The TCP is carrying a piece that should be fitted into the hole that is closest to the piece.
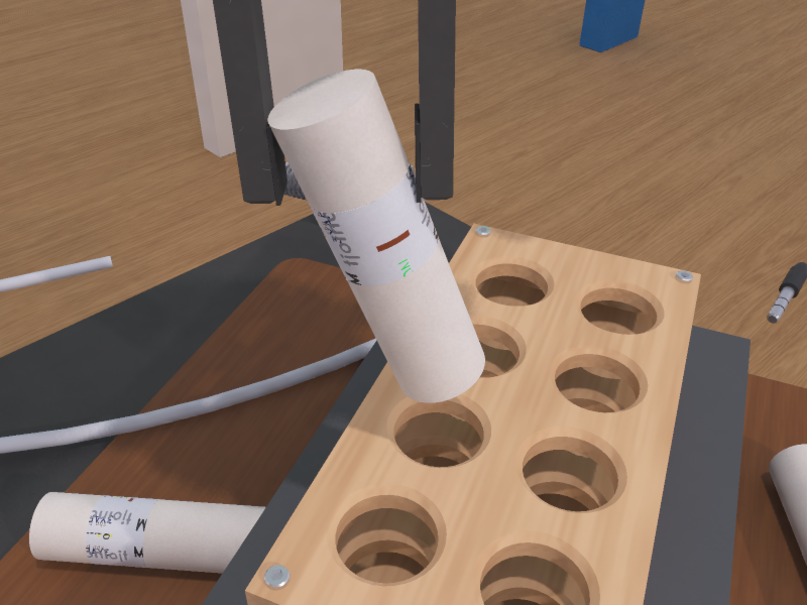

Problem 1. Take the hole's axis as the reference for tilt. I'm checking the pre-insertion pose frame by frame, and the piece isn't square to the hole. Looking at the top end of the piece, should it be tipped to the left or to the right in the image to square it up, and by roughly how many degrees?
To the right, about 20.4°
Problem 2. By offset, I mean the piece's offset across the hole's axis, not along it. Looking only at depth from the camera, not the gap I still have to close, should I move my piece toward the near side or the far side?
Toward the far side.
